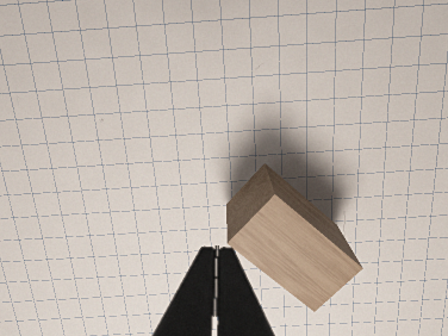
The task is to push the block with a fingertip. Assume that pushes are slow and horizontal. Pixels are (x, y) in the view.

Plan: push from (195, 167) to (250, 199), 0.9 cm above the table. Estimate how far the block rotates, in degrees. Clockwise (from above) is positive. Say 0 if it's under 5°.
0
